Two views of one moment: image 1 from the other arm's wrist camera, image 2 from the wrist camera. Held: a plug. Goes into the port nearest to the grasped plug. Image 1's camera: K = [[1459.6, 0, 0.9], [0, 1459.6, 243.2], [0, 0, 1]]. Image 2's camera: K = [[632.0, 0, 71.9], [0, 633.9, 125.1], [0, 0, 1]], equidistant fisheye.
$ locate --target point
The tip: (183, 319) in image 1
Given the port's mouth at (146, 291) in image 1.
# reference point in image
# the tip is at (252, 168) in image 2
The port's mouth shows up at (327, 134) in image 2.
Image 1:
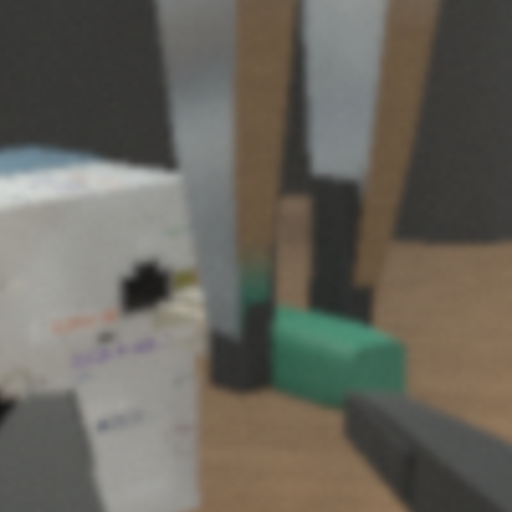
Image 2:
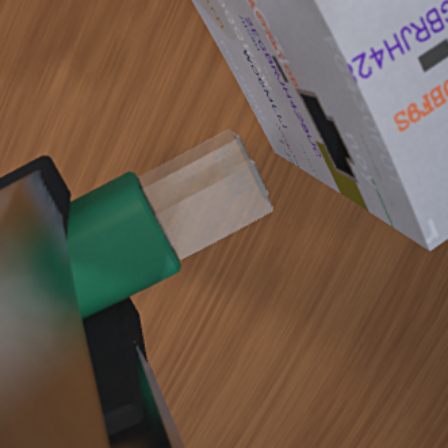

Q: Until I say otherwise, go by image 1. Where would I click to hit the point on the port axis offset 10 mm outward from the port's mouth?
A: (180, 300)
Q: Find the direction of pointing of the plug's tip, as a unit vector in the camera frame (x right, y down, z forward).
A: [-0.52, -0.14, 0.84]
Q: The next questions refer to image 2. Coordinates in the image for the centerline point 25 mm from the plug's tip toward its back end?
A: (94, 250)
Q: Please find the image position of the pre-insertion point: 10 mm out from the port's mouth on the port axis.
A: (265, 171)
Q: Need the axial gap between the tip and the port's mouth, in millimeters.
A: 11.1 mm
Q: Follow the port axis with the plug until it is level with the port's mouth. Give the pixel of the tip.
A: (317, 128)
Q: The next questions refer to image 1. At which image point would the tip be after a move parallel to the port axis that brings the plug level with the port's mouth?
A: (145, 308)
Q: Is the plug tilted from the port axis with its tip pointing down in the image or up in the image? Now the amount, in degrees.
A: Up, 1°
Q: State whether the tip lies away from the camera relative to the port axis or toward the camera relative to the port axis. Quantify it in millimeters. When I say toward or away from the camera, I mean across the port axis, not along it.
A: Away, 0.8 mm
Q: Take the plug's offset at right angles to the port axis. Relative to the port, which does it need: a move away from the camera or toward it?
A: toward
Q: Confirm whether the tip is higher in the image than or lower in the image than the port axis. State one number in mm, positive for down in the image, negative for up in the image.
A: +3.3
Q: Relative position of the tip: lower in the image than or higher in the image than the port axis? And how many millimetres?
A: Lower, 3.3 mm
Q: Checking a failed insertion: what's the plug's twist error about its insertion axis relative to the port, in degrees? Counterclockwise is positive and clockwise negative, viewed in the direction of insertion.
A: -2°
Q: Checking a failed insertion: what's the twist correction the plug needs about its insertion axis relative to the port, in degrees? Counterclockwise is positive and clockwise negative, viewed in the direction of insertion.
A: 2°
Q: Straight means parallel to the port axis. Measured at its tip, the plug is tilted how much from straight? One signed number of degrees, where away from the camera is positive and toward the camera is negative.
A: +2°
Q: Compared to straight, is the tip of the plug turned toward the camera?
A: No
